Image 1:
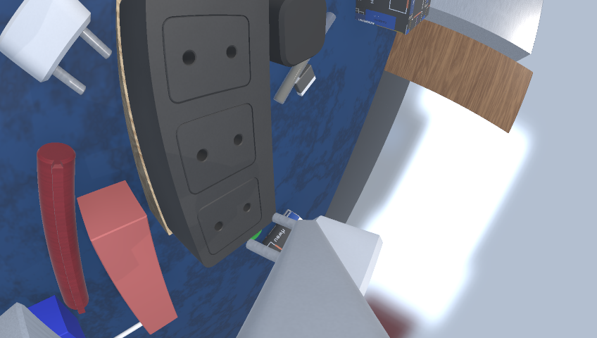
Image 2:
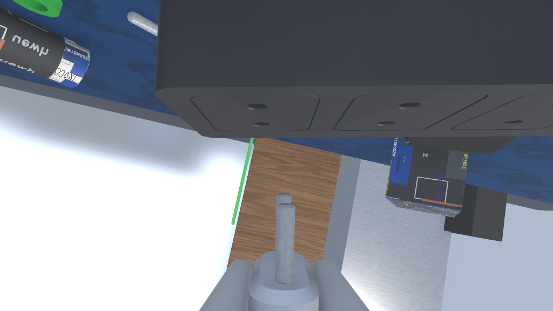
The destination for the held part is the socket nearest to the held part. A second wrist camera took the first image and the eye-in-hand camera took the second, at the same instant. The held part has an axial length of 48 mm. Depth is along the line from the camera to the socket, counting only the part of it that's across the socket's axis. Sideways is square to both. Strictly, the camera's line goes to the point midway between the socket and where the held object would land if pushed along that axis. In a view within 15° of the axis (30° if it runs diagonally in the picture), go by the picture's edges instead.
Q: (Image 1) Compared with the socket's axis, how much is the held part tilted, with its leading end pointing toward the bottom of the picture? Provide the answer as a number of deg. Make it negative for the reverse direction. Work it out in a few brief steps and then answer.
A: Leading end at [261, 229]
30 mm back along its center line: [327, 256]
If it were straight, that would be at [321, 264]
The difference has a component of 9.4 px toward the top of the picture
At about 2.64 px/mm, that's 9.4 / 2.64 = 3.6 mm
Its tail end leans asin(3.6 / 30) = 7° that way, so its leading end points toward the bottom of the picture
=> 7

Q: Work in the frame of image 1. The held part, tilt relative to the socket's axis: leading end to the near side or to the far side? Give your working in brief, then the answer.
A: Leading end at [261, 229]
30 mm back along its center line: [327, 256]
If it were straight, that would be at [321, 264]
The difference has a component of 2.5 px to the far side
At about 0.75 px/mm, that's 2.5 / 0.75 = 3.3 mm
Its tail end leans asin(3.3 / 30) = 6° that way, so its leading end points to the near side
=> Near side

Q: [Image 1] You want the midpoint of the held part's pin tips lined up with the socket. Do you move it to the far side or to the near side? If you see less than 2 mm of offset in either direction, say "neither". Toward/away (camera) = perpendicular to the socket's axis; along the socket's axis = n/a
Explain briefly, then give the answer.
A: Image 1: leading end at [261, 229], socket at [233, 216]
Image 2: leading end at [284, 198], socket at [259, 116]
Let g be the gap along the axis, d the offset away from image 1's camera, and s the offset downward in image 1
s ≈ -2.3 mm
In image 1 it looks 12.8 mm out along the axis: 0.77 g + 0.64 d + 0.01 s = 12.8
In image 2 it looks 6.8 mm across the axis (right is positive): -0.8 d - 0.6 s = 6.8
Solving: g = 22.3 mm, d = -6.8 mm
=> Far side
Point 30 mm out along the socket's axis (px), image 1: [278, 245]
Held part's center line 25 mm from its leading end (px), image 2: [282, 292]
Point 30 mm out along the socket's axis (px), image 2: [258, 226]
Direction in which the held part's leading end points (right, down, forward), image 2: [0.02, -1.00, -0.01]
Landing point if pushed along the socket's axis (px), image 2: [284, 114]
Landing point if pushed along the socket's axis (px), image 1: [228, 207]
